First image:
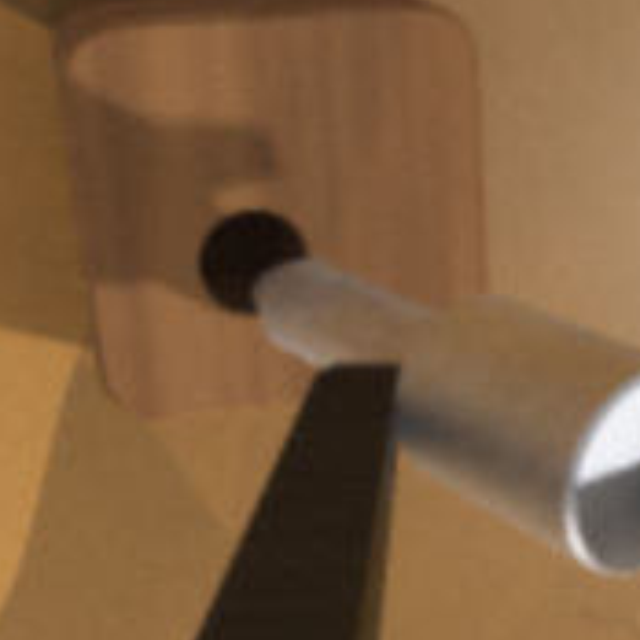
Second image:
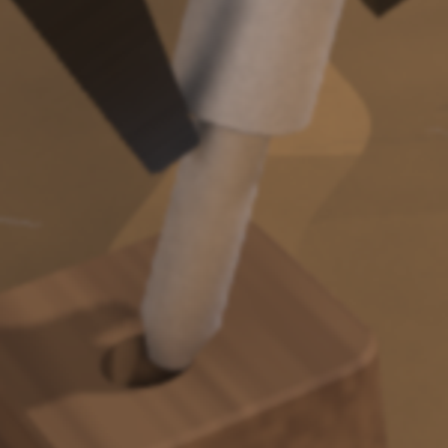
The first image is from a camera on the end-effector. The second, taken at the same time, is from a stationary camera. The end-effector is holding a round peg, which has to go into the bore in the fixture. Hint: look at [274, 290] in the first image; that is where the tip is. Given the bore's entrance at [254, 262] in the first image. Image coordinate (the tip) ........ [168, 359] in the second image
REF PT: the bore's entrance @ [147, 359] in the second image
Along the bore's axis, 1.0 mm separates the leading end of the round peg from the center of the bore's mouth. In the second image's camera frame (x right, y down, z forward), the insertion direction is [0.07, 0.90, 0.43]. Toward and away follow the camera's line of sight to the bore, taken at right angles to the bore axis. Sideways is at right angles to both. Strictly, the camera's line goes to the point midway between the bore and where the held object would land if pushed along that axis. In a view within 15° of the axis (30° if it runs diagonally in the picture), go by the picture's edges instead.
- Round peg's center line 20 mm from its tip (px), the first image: [397, 350]
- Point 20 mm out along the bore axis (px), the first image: [290, 326]
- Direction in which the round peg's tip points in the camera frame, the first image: [-0.65, -0.30, 0.70]
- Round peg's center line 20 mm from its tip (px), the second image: [213, 192]
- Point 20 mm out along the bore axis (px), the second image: [124, 203]
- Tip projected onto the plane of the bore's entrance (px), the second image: [169, 366]
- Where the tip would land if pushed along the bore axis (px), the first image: [272, 288]
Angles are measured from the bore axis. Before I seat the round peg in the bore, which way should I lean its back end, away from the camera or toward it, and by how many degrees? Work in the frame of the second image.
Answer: Toward the camera, by 6 degrees.
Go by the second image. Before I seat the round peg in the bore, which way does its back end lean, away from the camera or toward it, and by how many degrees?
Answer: Away from the camera, by 6 degrees.
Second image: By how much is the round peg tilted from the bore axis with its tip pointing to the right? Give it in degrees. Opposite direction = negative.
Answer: -21
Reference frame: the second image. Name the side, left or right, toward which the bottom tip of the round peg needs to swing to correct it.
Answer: right
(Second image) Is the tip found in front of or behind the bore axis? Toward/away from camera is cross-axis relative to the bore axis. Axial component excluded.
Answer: In front
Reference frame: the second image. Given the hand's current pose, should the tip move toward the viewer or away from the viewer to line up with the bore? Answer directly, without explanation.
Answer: Away
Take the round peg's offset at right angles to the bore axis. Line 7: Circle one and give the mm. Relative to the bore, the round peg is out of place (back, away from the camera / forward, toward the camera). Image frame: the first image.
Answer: Back, away from the camera, 3 mm
